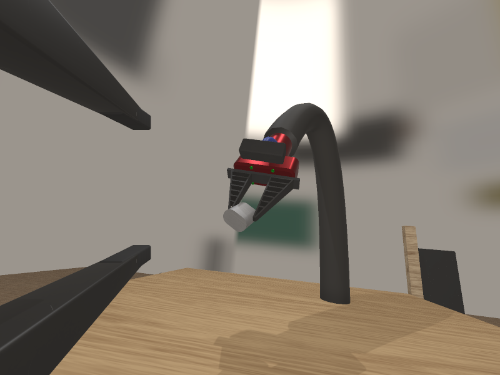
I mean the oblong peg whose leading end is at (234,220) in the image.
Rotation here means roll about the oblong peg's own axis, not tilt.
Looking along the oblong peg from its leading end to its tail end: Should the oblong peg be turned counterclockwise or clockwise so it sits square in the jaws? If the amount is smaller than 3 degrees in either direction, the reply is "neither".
counterclockwise

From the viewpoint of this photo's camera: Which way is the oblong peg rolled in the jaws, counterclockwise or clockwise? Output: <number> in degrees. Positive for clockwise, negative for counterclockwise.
+27
